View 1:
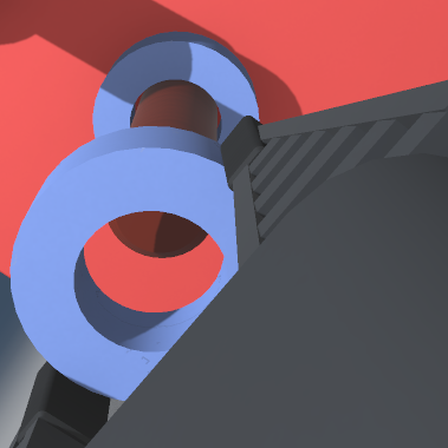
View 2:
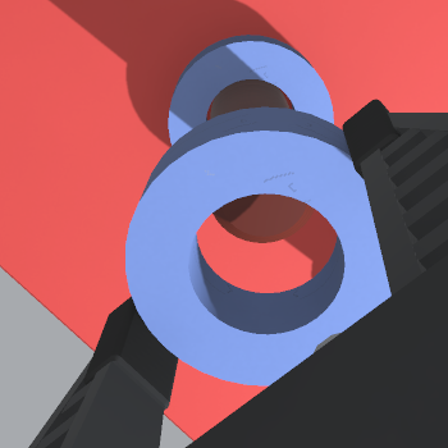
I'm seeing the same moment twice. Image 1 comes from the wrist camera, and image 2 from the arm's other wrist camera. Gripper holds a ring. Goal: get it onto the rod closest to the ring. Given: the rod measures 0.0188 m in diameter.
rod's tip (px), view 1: (159, 213)
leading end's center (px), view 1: (153, 249)
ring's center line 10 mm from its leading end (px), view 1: (151, 278)
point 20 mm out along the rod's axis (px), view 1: (149, 269)
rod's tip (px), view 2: (264, 195)
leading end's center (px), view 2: (266, 230)
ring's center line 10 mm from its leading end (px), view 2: (266, 260)
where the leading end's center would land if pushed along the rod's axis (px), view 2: (261, 197)
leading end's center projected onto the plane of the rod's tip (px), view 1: (161, 210)

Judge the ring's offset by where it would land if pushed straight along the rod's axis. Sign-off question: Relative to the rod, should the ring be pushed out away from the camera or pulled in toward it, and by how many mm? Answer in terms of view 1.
Out away from the camera, 0.6 mm

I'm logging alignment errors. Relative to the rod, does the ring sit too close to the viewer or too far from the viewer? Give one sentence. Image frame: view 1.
It sits too close to the viewer.

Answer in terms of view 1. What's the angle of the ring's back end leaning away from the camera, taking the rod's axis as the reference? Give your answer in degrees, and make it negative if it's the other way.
-4

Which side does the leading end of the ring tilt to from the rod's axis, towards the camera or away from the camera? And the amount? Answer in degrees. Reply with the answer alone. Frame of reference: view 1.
away, 4 degrees

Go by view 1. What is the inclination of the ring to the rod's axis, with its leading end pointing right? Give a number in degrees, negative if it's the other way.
-2

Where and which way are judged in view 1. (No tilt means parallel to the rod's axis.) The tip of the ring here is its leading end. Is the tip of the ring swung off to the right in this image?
No.

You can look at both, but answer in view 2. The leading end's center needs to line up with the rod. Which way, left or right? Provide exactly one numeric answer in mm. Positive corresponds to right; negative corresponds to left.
0.5

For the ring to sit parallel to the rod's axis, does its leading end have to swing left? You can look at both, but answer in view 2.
yes

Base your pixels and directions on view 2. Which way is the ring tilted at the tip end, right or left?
Right
